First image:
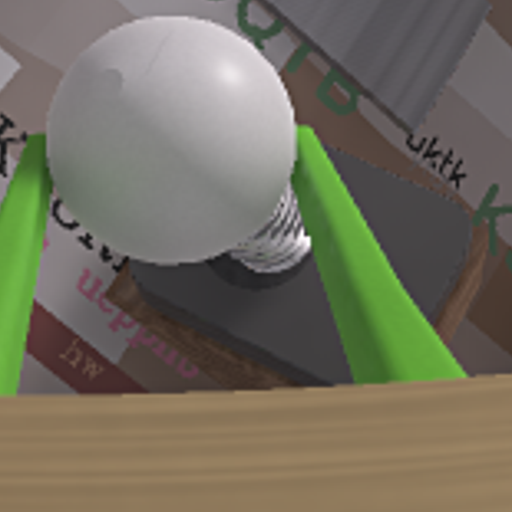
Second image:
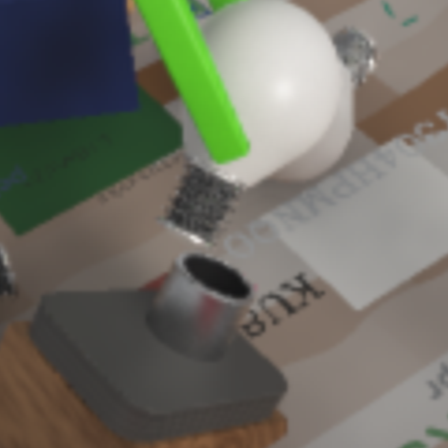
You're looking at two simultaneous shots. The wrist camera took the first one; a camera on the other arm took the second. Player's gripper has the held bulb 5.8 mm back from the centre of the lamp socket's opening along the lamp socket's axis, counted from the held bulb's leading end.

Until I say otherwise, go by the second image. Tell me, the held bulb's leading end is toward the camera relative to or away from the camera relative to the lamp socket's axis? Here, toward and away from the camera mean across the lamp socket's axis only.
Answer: Toward

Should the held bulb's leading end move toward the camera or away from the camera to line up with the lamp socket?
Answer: Away

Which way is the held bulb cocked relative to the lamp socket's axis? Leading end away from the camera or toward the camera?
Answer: Toward

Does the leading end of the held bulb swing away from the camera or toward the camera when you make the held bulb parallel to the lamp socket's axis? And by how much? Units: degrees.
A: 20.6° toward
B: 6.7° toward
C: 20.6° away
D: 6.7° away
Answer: C

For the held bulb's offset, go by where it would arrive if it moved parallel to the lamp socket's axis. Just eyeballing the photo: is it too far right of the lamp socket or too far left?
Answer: It's too far left.

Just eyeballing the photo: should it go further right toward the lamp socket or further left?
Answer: It should go further right.

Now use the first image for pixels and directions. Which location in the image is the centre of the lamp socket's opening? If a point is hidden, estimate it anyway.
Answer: [250, 196]

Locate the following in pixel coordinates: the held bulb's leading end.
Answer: [277, 229]

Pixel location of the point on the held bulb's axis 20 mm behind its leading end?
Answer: [214, 177]

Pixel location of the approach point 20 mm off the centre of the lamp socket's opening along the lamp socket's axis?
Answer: [237, 129]

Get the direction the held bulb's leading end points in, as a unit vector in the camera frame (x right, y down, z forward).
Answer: [0.51, 0.52, 0.69]

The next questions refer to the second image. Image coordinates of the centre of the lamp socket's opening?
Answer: [216, 276]

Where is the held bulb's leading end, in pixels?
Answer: [185, 236]

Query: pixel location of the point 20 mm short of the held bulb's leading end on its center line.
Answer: [230, 142]

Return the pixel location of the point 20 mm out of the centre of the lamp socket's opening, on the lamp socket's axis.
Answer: [262, 191]

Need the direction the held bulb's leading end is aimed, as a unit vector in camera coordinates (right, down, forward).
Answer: [-0.44, 0.88, 0.17]

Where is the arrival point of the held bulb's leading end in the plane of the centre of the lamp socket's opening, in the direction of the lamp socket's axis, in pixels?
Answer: [173, 261]

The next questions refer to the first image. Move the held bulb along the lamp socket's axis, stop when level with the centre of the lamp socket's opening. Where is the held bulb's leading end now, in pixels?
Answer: [280, 247]
